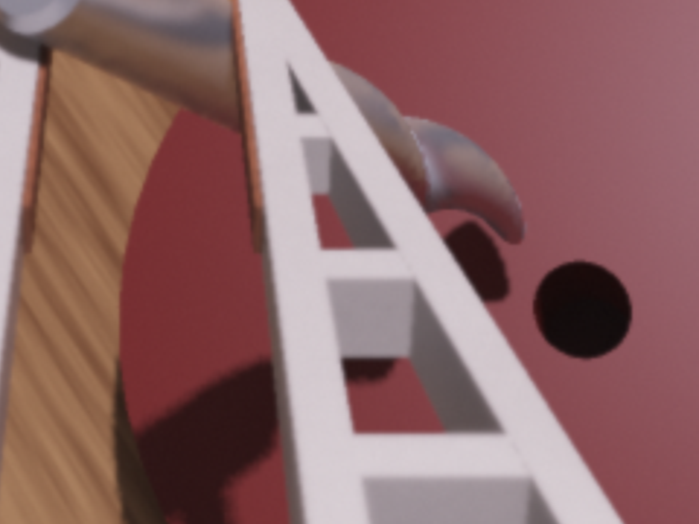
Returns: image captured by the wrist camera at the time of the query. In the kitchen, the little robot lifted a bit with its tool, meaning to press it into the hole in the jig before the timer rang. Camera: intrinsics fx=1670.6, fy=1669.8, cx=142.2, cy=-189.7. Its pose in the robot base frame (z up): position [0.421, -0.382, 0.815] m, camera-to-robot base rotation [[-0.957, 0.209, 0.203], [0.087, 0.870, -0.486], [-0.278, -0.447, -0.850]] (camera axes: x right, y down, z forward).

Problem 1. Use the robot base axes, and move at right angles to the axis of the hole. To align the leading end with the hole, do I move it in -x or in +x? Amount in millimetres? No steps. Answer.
7.8 mm -x

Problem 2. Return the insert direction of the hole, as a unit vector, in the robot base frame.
[0.00, 0.00, -1.00]
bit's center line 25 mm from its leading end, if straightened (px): (479, 155)

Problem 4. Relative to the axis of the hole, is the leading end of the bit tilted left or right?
right

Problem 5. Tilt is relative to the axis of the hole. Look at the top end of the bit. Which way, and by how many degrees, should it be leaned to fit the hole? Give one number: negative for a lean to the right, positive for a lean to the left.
-17°

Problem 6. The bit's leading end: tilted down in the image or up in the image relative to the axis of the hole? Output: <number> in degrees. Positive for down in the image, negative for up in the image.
-1
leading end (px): (499, 205)
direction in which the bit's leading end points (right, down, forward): [0.55, 0.38, 0.74]

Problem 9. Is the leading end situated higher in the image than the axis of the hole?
yes
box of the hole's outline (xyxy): [533, 260, 631, 359]
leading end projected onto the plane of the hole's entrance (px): (508, 228)
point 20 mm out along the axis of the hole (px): (573, 279)
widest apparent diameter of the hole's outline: 102 px
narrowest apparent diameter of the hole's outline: 95 px

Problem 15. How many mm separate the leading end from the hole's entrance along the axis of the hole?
Hard to tell from nearly end-on: roughly 0 to 24 mm. A look from the side would help.
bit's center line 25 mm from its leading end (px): (420, 165)

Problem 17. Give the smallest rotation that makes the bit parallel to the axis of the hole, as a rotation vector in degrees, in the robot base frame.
[-1, -17, 0]
